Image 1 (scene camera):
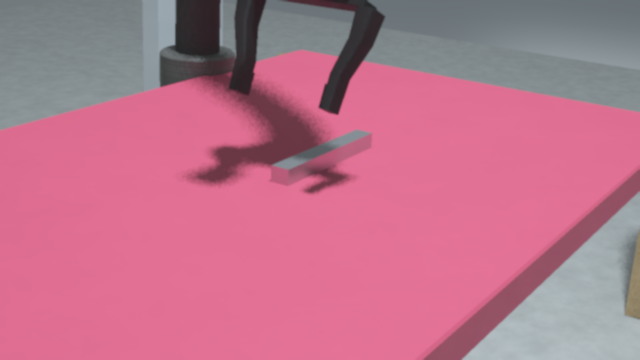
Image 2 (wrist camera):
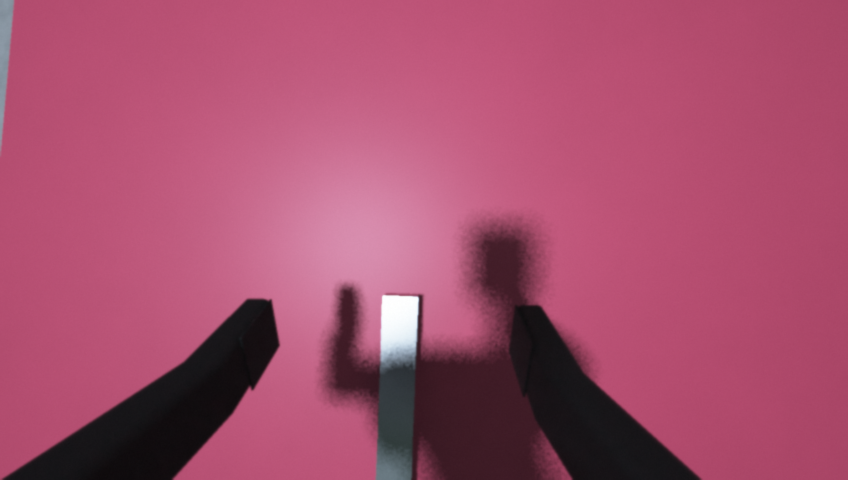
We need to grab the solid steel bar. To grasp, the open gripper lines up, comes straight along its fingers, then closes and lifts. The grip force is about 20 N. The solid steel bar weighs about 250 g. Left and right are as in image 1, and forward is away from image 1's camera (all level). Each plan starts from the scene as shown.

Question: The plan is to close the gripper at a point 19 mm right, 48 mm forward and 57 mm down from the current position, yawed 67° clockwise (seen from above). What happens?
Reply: A finger hits the solid steel bar on the way in.

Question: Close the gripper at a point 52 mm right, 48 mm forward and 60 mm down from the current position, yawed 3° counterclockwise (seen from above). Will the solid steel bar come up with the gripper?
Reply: Yes
